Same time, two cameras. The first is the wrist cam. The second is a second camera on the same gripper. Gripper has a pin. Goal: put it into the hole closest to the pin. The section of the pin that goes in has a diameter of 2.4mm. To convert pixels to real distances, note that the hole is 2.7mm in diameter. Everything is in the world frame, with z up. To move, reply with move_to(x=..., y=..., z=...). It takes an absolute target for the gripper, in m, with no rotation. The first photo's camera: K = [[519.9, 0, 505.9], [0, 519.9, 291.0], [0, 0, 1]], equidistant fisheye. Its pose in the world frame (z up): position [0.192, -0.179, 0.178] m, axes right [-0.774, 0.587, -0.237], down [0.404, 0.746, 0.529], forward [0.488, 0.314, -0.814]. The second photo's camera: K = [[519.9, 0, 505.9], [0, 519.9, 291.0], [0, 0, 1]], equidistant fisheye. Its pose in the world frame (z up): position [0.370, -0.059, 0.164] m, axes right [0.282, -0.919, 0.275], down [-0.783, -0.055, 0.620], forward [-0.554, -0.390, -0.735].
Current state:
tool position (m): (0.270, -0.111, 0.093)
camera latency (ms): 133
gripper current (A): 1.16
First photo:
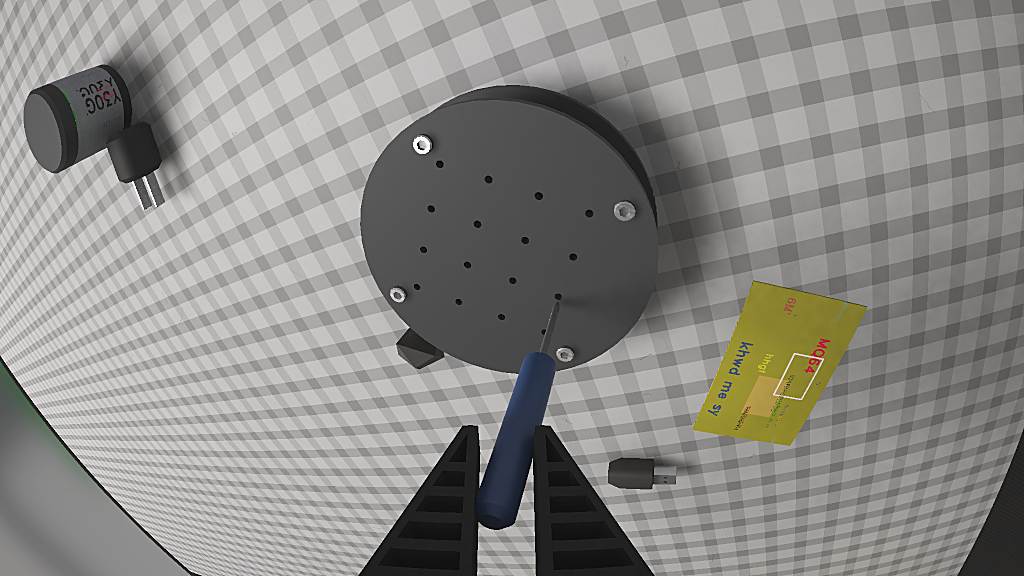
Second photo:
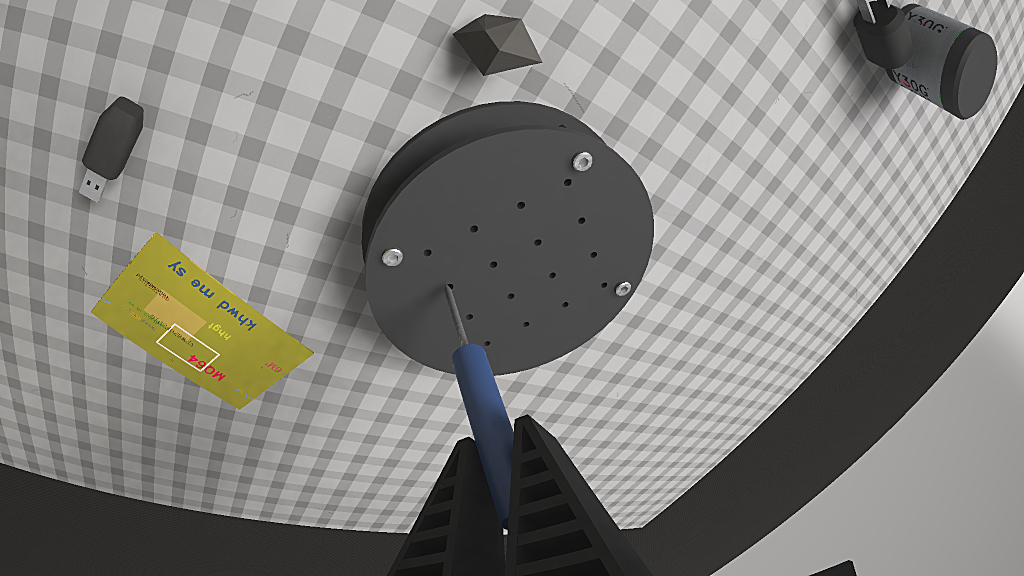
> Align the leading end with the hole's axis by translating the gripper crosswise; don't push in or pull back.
move_to(x=0.269, y=-0.113, z=0.093)
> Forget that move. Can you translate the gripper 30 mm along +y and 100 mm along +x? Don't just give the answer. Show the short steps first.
Now at (0.270, -0.111, 0.093)
Move by (0.100, 0.030, 0.000)
x: 0.270 + 0.100 = 0.370
y: -0.111 + 0.030 = -0.081
z: 0.093 + 0.000 = 0.093
=> move_to(x=0.370, y=-0.081, z=0.093)
